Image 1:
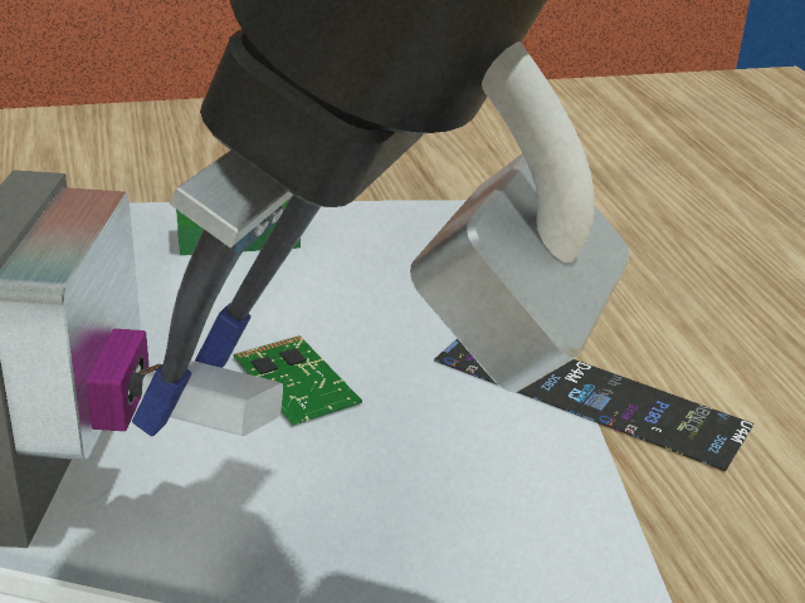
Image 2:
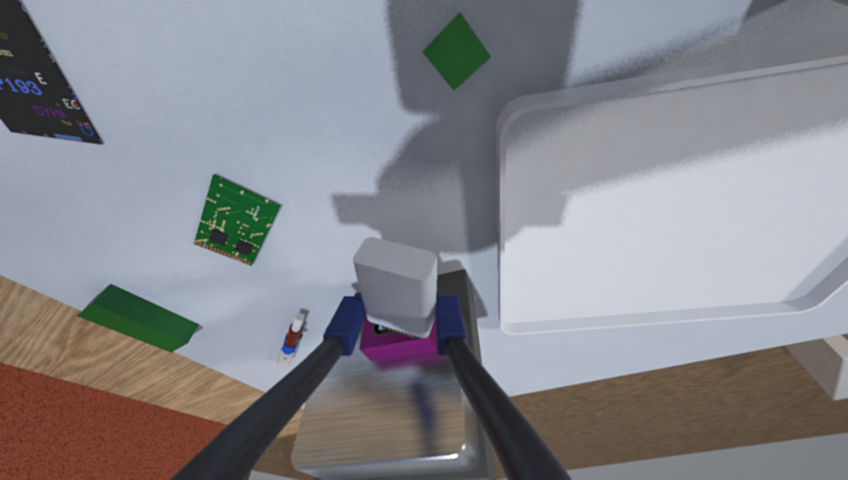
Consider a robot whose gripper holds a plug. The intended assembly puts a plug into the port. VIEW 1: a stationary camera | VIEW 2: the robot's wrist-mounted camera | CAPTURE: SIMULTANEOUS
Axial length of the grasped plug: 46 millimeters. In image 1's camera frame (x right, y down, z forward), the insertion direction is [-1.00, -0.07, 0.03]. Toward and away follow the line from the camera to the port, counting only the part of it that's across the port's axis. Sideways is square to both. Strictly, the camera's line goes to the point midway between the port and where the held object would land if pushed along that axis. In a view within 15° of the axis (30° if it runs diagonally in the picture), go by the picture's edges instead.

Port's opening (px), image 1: (136, 380)
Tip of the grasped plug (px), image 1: (145, 378)
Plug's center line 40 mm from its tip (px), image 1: (247, 405)
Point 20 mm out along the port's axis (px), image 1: (193, 384)
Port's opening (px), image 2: (394, 323)
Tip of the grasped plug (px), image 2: (402, 325)
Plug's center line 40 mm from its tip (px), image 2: (396, 268)
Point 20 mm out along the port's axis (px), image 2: (375, 299)
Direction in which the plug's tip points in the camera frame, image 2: [0.00, 0.70, 0.72]
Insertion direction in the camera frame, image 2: [0.33, 0.69, 0.64]
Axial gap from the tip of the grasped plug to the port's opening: 5 mm
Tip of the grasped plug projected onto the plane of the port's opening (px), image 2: (407, 332)
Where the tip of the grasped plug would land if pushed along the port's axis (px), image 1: (129, 377)
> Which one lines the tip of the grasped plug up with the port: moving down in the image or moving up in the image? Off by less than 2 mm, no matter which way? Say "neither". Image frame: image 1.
neither
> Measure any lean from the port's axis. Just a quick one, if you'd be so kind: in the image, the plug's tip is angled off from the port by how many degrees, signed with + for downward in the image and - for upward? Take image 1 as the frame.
-9°
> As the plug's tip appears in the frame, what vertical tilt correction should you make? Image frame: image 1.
Tip tilted down
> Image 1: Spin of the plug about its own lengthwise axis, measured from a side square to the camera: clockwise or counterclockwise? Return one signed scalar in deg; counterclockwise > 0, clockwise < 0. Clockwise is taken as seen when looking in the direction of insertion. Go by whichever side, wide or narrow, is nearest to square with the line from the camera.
+21
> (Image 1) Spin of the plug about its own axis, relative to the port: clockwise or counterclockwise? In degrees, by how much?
Clockwise, 18°
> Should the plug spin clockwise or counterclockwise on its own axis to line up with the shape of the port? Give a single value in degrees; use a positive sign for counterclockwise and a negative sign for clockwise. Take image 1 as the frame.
+18
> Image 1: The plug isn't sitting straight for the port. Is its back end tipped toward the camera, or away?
Toward
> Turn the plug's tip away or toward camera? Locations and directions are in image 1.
toward
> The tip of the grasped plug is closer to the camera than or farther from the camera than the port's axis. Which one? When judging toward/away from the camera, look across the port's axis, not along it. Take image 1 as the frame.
Closer
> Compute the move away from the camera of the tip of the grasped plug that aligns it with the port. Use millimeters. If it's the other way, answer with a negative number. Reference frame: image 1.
+9
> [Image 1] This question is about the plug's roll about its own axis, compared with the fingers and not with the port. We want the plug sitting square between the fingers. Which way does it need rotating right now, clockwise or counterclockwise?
It needs rotating counterclockwise, by 18°.
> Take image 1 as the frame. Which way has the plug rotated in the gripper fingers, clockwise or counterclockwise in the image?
Clockwise
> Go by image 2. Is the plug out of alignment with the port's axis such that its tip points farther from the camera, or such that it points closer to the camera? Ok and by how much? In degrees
Farther, 14°
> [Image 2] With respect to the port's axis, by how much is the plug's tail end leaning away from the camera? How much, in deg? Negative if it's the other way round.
-14
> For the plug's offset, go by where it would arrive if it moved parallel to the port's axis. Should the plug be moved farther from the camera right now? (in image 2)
Yes
